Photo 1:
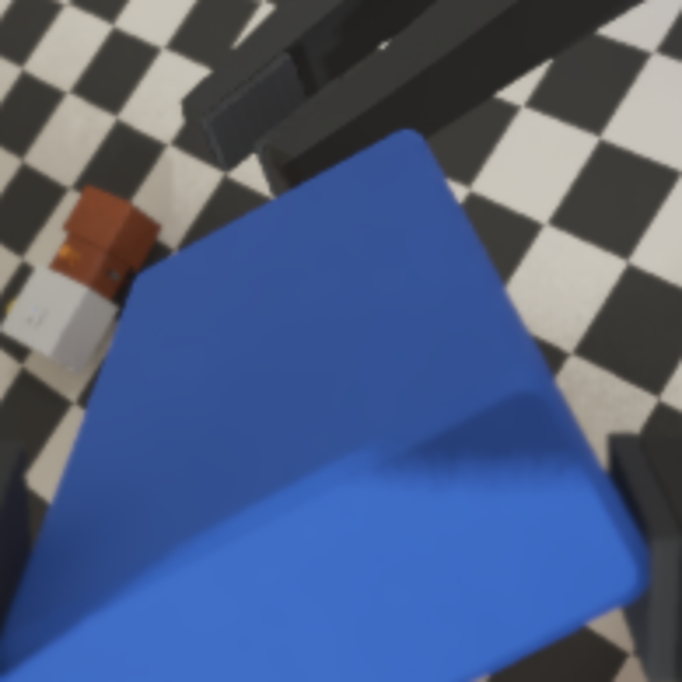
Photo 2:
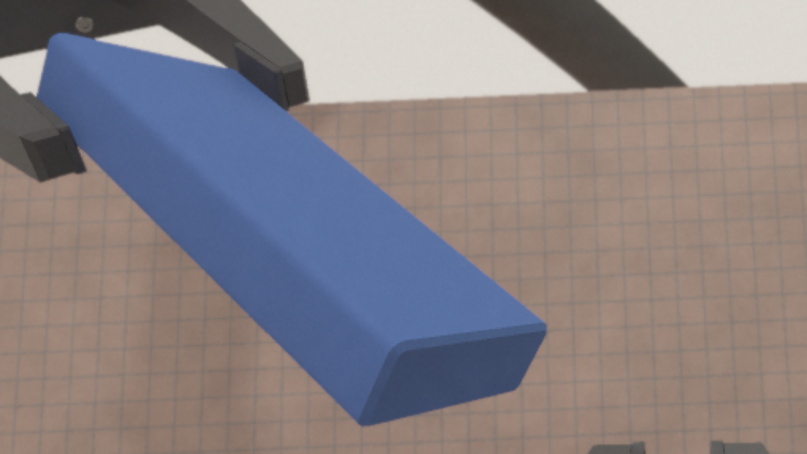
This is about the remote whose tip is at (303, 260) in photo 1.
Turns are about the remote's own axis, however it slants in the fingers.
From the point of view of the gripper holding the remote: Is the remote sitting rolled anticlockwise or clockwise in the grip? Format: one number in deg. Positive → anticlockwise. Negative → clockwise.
28

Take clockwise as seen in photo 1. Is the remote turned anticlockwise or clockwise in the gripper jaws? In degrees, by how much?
28° anticlockwise
